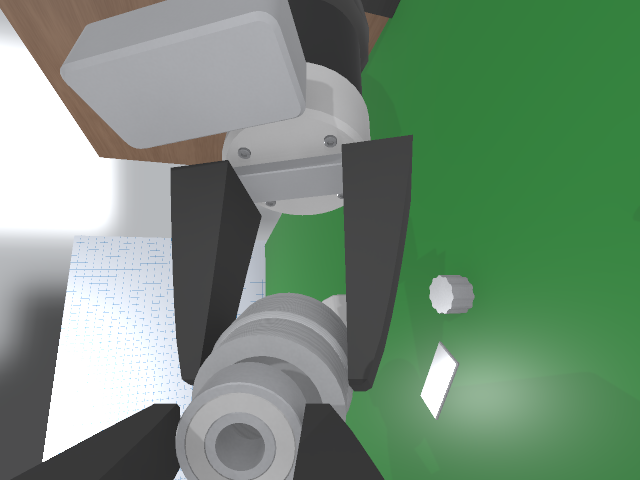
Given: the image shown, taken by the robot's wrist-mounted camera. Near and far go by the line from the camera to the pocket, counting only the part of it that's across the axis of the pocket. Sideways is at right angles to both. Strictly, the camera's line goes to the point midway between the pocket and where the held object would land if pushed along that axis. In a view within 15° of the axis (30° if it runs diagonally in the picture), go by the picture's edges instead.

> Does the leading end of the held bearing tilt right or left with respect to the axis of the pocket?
left

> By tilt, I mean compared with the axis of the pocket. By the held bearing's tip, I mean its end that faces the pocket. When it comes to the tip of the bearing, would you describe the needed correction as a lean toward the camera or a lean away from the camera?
Toward

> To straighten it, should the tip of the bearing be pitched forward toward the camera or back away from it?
The tip should be pitched forward toward the camera.
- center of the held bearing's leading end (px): x=251, y=418
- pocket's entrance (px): x=266, y=409
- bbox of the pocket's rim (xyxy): [212, 356, 323, 461]
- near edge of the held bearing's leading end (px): x=274, y=367
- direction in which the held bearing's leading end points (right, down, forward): [0.03, -0.07, 1.00]
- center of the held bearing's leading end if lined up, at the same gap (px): x=262, y=420
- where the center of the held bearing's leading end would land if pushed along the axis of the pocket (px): x=256, y=407
